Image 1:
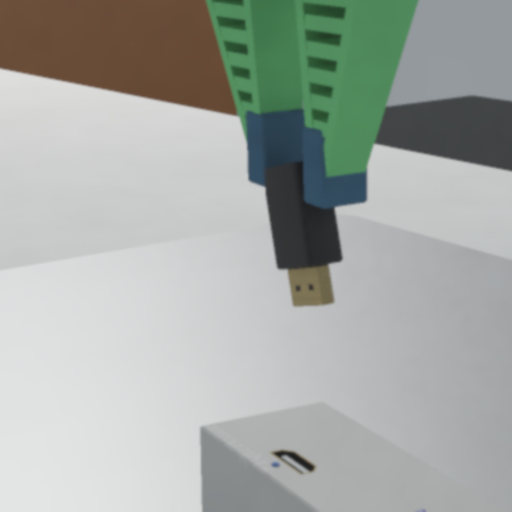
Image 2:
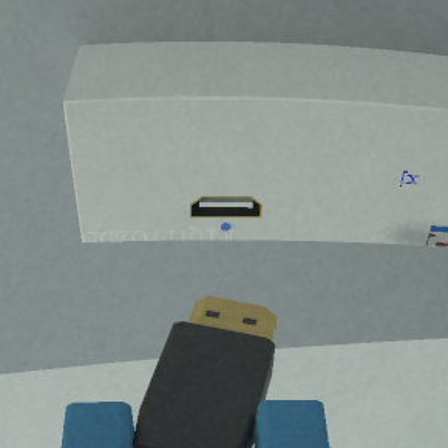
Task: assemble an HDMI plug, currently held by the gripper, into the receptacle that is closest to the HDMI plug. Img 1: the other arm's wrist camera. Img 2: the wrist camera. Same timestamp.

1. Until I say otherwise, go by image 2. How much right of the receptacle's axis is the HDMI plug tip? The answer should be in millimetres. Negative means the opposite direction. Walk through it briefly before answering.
Tip at [236, 309], receptacle at [226, 206]
Gap along the axis ≈ 36.9 mm
Pushed straight in, it lands at [228, 184]
Its miss has a component of 3.4 px right
Scale that way ≈ 4.84 px/mm
Offset = 3.4 / 4.84 = 0.7 mm
Final answer: 0.7
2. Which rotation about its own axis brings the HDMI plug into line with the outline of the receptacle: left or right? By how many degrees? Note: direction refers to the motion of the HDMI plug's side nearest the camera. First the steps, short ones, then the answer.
Across its tip, its midline runs from [196, 302] to [277, 317]
Matched to the receptacle, that would run from [196, 301] to [277, 317]
So it's rolled about 0°
Final answer: 0°
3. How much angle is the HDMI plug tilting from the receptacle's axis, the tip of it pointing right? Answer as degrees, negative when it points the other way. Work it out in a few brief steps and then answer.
Tip at [236, 309]
20 mm back along its center line: [206, 400]
If it were straight, that would be at [242, 402]
The difference has a component of 35.6 px left
At about 6.62 px/mm, that's 35.6 / 6.62 = 5.4 mm
Its tail end leans asin(5.4 / 20) = 16° that way, so its tip points right
Final answer: 16
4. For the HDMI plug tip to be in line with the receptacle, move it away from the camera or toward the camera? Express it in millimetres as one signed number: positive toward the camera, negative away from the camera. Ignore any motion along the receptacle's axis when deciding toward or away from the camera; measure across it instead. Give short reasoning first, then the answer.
Image 2: tip at [236, 309], receptacle at [226, 206]
Image 1: tip at [315, 304], receptacle at [295, 461]
Let g be the gap along the axis, d the offset away from image 2's camera, and s the offset to the right in image 2
s ≈ 0.7 mm
In image 2 it looks 17.4 mm out along the axis: 0.59 g + 0.8 d = 17.4
In image 1 it looks 35.1 mm out along the axis: 0.92 g - 0.21 d - 0.32 s = 35.1
Solving: g = 37.1 mm, d = -5.6 mm
Final answer: -5.6
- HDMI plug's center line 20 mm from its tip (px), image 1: [302, 218]
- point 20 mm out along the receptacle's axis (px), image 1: [294, 379]
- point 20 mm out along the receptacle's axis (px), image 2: [229, 268]
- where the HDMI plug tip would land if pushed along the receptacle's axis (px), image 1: [317, 456]
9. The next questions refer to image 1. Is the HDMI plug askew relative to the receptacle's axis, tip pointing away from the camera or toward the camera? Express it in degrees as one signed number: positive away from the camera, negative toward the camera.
-13
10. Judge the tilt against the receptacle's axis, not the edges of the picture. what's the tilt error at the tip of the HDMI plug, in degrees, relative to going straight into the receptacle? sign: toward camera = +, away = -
+13°
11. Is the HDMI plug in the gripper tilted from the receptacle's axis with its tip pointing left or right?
right
